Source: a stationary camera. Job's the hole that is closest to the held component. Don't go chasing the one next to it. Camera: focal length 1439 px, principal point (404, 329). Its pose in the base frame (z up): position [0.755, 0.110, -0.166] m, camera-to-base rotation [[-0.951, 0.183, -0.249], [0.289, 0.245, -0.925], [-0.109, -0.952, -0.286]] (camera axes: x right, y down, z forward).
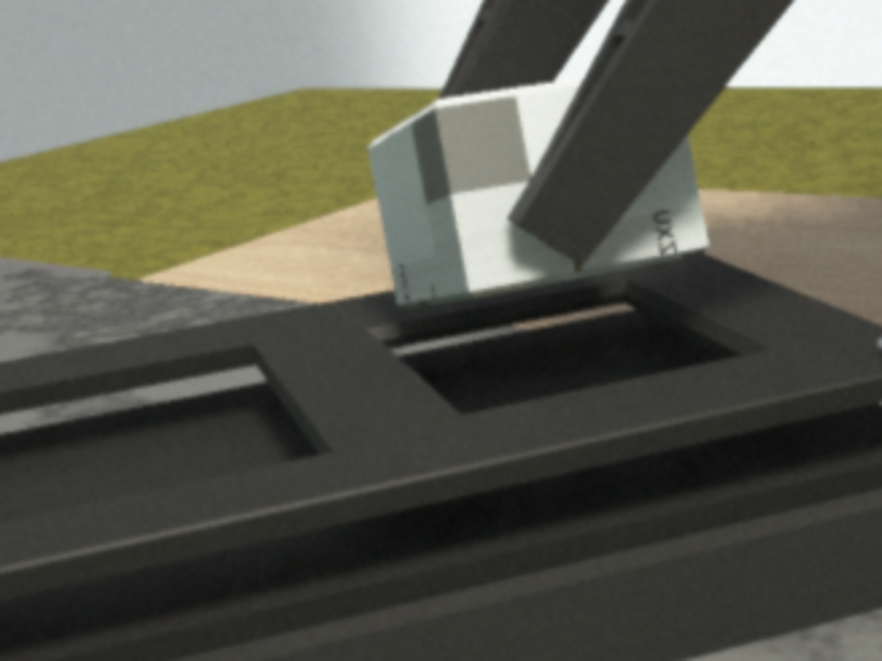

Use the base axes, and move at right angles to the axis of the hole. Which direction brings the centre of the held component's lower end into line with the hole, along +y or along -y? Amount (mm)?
+y, 3 mm
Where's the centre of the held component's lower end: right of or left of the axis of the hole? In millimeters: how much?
left, 1 mm
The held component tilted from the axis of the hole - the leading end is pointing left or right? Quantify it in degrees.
right, 6°
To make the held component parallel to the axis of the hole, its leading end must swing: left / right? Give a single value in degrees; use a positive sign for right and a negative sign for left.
-6
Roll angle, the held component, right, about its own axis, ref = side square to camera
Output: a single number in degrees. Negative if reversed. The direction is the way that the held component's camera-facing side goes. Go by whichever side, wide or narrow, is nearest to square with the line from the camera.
22
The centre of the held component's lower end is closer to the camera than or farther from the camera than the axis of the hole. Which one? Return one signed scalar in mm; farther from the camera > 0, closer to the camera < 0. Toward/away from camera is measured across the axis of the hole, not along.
3
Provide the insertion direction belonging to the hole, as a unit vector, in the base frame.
[0.00, 0.00, -1.00]
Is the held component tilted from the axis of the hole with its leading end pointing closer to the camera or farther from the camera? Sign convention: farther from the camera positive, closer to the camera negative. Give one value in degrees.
-15
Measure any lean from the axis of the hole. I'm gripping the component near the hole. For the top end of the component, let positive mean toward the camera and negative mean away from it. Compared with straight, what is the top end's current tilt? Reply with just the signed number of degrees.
-15
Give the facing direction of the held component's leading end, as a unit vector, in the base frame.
[0.00, 0.28, -0.96]
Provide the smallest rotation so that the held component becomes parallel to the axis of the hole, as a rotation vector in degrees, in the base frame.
[-16, 0, 0]
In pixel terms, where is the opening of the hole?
(553, 338)
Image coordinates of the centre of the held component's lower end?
(545, 283)
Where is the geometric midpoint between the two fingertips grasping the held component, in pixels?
(485, 215)
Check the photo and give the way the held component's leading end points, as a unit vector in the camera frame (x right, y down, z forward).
[0.19, 0.98, 0.02]
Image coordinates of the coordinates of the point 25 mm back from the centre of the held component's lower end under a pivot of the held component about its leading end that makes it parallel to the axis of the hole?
(531, 120)
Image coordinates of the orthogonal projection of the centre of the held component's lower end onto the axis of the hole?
(549, 287)
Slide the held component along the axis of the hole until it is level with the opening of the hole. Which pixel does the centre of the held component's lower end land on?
(549, 333)
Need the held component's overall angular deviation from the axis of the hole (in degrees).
16°
